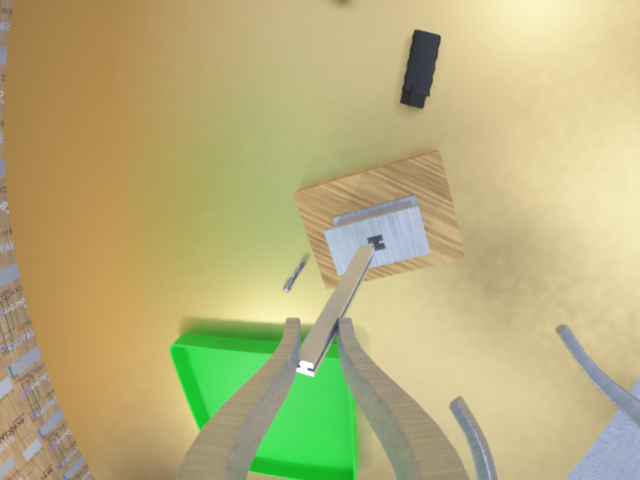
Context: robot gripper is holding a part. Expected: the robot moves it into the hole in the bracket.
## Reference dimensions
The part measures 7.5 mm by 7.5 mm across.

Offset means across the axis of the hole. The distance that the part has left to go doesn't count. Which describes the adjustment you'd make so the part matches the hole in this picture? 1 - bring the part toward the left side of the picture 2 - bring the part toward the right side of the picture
2
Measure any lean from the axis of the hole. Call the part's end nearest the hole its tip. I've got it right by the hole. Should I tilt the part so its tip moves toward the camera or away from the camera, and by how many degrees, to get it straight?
Tip away from the camera, 15°
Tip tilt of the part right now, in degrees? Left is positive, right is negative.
-9°
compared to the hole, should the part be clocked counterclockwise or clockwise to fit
counterclockwise
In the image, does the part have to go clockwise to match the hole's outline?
No.
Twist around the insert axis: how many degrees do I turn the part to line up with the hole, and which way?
19°, counterclockwise
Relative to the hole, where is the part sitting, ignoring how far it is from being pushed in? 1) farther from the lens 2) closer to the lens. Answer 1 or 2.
1
